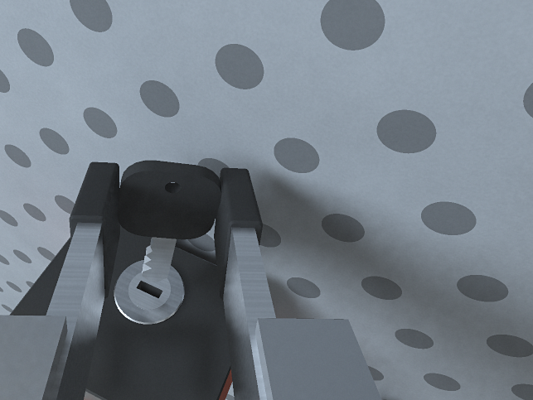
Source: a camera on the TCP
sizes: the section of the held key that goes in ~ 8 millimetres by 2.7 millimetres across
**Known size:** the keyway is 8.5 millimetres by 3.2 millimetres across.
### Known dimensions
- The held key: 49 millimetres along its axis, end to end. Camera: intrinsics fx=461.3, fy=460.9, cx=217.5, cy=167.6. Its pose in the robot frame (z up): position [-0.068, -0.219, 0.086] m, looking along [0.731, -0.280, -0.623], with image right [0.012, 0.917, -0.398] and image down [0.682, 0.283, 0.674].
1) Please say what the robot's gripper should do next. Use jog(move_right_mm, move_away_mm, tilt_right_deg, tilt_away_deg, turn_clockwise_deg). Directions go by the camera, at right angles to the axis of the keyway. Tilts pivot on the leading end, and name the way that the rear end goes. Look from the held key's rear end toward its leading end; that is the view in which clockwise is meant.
jog(-1.4, 1.1, -6, -6, 25)

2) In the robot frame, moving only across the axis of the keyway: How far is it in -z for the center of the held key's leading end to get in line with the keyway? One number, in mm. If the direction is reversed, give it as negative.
0

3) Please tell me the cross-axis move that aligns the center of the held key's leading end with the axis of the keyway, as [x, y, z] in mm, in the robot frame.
[-0.2, -1.7, -0.3]
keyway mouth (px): (149, 289)
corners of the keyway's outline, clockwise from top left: (140, 280), (163, 290), (158, 298), (136, 288)
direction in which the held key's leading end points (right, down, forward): [-0.20, 0.71, 0.67]
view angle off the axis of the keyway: 25 degrees

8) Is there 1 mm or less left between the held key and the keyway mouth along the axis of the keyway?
no
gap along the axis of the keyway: 10 mm
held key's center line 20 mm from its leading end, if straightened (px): (153, 245)
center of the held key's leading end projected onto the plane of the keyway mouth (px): (153, 292)
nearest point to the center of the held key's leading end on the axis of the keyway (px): (149, 275)
